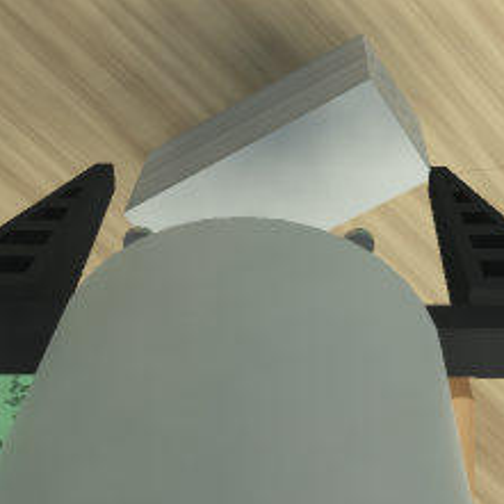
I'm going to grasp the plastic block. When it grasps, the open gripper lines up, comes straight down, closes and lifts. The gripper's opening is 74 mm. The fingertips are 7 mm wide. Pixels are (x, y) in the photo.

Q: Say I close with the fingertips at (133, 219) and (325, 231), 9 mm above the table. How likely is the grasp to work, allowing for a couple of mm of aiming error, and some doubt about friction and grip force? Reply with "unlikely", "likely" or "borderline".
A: unlikely
